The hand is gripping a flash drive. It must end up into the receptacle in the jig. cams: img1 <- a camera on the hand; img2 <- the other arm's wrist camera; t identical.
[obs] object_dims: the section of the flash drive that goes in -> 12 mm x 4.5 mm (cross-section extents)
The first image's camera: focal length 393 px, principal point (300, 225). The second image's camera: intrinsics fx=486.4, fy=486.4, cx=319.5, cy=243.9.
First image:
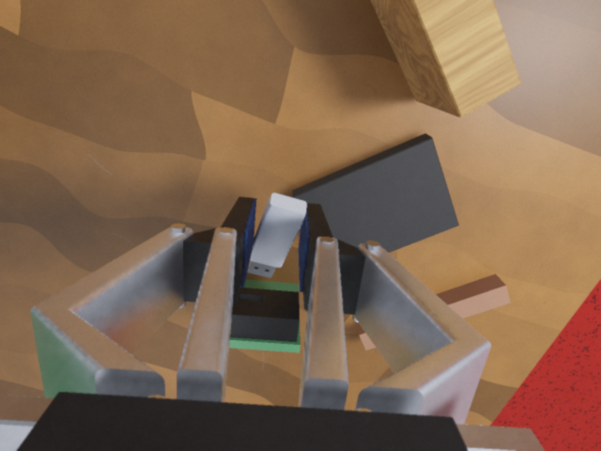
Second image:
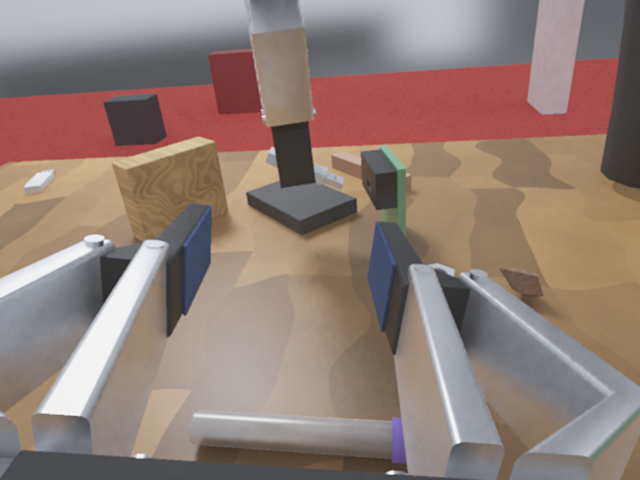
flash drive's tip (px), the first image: (259, 271)
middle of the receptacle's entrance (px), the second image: (368, 185)
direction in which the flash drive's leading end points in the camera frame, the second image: [0.93, 0.36, 0.10]
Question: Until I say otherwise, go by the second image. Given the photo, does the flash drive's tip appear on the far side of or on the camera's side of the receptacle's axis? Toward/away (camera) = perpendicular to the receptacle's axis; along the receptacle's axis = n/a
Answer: far side
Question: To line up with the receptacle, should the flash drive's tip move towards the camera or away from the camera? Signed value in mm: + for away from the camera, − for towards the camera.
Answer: -2
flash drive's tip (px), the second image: (342, 183)
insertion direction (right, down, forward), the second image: [0.99, -0.13, 0.07]
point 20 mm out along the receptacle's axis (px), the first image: (254, 263)
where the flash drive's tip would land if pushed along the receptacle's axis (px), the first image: (257, 300)
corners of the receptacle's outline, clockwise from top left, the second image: (366, 178), (370, 185), (371, 192), (366, 185)
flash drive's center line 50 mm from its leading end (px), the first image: (288, 204)
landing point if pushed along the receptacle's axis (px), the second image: (367, 180)
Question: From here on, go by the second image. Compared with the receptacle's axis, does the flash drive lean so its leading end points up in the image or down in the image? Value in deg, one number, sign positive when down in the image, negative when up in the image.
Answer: 28
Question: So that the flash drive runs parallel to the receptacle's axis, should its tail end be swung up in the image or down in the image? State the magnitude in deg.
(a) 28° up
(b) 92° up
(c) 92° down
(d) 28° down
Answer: d
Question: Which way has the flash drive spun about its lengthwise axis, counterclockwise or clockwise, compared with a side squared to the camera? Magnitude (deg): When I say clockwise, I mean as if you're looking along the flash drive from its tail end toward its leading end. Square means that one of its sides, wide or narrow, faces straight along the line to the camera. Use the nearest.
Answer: clockwise, 19°
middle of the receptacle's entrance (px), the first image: (251, 297)
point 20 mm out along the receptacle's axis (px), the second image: (338, 189)
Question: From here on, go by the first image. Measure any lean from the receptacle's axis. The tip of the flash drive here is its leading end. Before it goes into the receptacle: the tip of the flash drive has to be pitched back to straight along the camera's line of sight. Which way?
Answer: Toward the lens
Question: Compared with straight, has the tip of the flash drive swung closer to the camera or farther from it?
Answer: farther
